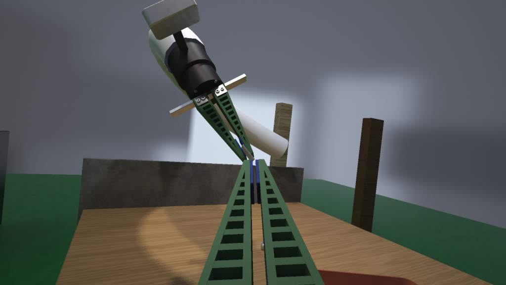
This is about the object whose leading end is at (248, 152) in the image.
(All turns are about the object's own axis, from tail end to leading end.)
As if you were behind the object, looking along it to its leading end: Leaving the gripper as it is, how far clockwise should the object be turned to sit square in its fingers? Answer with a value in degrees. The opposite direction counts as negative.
-8
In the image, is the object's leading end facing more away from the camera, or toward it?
Toward
